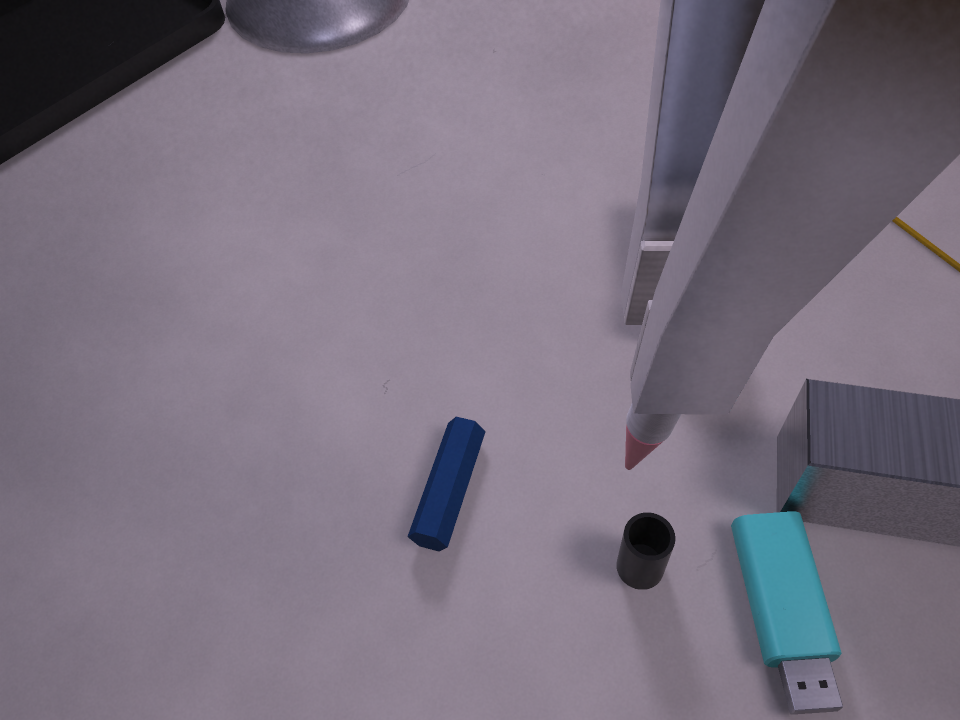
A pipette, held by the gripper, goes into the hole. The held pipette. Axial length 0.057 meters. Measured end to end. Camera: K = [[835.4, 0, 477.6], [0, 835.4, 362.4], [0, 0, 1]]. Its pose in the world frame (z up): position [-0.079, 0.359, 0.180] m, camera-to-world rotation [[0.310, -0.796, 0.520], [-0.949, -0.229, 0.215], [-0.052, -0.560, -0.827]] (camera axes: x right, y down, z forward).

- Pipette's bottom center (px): [628, 466]
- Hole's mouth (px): [649, 536]
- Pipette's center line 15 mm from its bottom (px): [644, 433]
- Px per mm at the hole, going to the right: 4.0
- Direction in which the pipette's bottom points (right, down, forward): [-0.03, 0.50, 0.87]
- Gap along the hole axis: 56.8 mm
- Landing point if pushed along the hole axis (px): [606, 569]
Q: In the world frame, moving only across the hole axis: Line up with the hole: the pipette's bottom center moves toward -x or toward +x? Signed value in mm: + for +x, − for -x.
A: 11.9
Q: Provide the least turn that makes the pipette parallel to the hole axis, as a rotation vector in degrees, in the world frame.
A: [-6, 3, 0]
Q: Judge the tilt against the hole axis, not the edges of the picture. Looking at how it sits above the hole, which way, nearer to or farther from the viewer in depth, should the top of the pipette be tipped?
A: Away from the viewer
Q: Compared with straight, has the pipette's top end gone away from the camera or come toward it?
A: Toward
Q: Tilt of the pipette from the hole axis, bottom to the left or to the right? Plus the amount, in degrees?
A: 6° left
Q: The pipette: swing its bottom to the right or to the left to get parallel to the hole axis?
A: Right
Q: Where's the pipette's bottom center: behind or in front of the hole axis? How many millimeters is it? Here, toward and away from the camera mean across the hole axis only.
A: 12.0 mm in front
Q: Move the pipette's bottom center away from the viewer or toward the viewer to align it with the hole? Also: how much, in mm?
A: 12.0 mm away
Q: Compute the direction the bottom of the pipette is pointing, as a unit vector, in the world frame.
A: [0.05, 0.10, -0.99]
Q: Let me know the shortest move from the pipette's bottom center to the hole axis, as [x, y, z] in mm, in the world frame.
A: [11.9, -8.3, 0.0]
